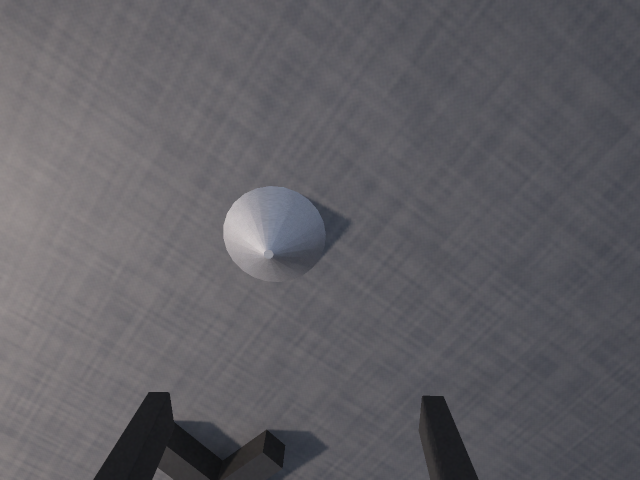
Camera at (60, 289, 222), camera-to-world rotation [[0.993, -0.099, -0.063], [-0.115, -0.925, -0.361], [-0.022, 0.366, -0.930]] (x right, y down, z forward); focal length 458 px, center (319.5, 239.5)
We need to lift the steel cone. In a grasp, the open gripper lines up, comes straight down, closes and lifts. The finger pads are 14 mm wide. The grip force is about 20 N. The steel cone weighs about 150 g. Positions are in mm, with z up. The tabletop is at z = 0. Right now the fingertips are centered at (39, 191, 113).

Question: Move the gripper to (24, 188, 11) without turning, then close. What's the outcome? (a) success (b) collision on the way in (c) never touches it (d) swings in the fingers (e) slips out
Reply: e
